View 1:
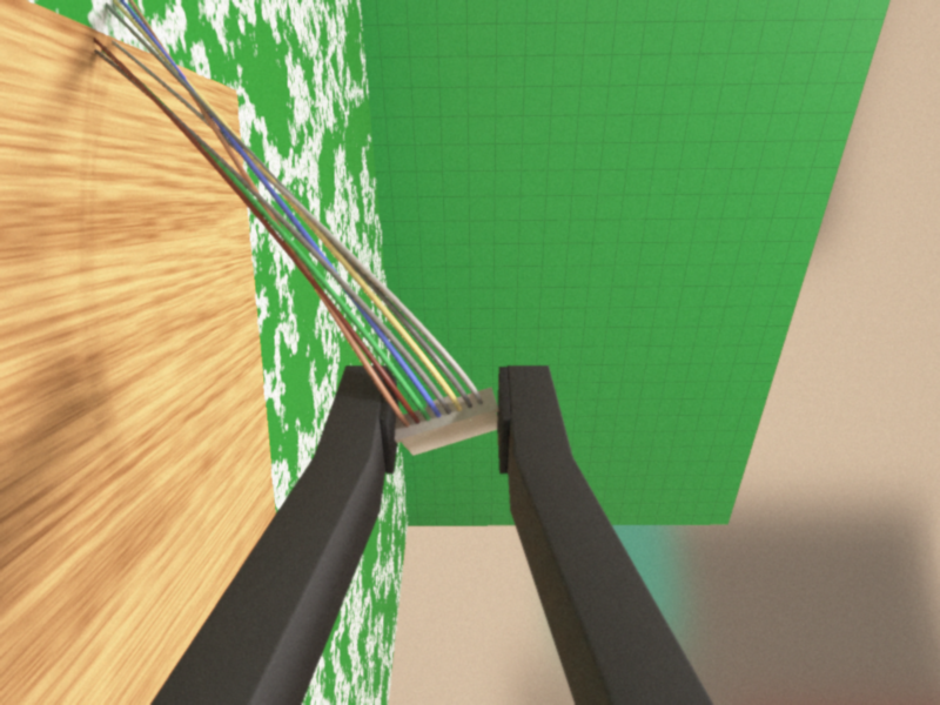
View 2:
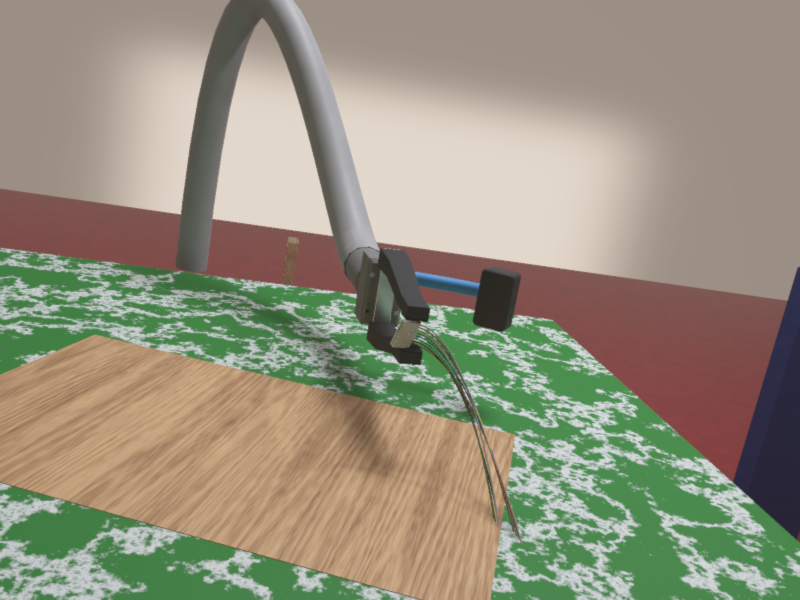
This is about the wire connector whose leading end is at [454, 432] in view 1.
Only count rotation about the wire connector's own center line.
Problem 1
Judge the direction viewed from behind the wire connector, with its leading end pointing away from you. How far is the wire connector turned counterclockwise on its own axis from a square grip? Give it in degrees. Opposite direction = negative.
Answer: +15.7
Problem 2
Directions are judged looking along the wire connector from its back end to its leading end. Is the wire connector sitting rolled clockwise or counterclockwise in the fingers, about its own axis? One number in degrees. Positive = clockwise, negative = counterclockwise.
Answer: -15.7
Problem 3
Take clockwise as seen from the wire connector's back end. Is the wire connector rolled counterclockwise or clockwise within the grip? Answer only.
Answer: Counterclockwise
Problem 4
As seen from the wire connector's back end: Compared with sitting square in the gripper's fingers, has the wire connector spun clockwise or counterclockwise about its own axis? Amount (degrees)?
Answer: 15.7° counterclockwise
